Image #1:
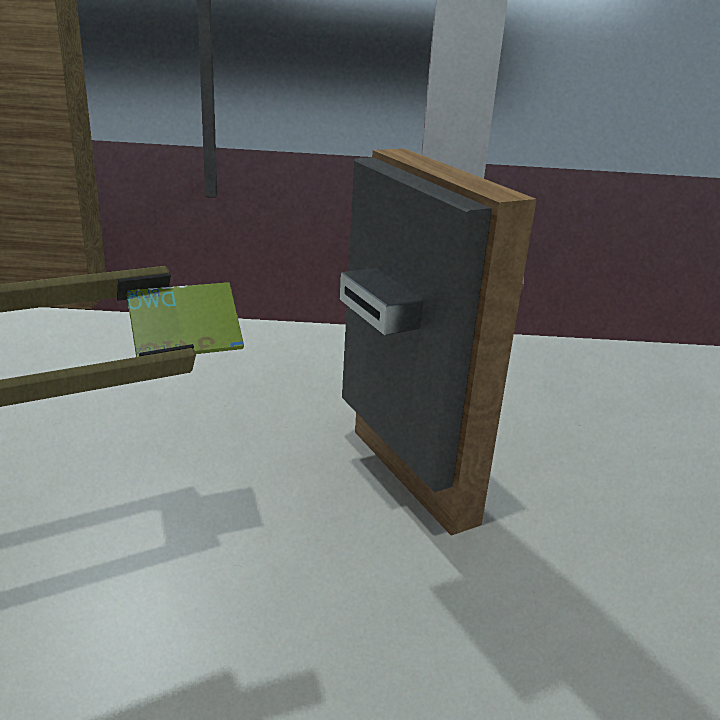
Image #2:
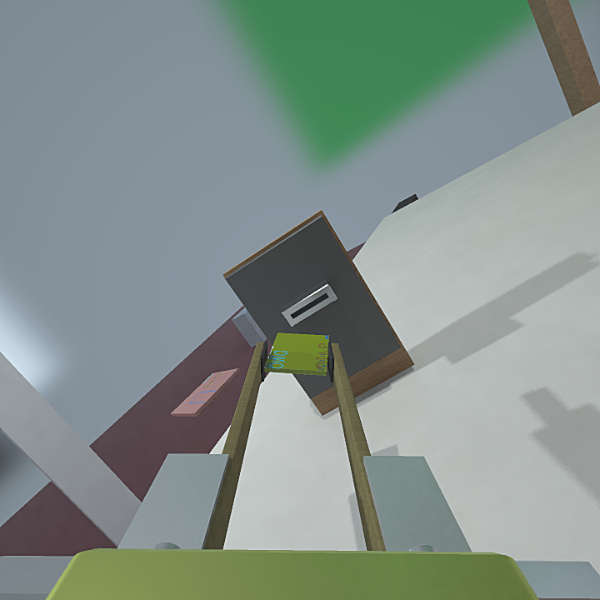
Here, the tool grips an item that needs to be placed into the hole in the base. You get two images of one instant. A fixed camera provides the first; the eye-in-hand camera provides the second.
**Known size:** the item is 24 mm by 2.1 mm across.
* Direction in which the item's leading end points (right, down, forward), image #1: [0.93, -0.12, 0.34]
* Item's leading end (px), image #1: (236, 314)
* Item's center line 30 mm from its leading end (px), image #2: (295, 368)
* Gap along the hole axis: 42 mm
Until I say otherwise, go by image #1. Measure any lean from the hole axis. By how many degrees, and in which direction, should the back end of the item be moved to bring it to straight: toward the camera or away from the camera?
7°, toward the camera
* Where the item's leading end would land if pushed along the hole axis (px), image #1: (354, 297)
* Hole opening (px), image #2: (309, 306)
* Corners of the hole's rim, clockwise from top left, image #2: (290, 314), (326, 292), (329, 297), (293, 319)
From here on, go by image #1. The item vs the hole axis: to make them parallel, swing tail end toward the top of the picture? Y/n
No
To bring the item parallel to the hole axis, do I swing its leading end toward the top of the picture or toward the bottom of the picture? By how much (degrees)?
Up, 3°
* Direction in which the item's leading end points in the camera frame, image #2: [0.11, -0.32, 0.94]
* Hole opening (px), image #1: (361, 302)
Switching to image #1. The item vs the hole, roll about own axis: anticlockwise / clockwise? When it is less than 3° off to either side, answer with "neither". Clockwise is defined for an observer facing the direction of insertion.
Clockwise
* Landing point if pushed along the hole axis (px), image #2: (302, 310)
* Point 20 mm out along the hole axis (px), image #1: (307, 311)
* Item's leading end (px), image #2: (303, 336)
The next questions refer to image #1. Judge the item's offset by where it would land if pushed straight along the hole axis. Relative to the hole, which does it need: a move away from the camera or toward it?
toward
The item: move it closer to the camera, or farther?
Closer
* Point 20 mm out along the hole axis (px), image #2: (310, 316)
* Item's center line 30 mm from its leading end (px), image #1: (138, 324)
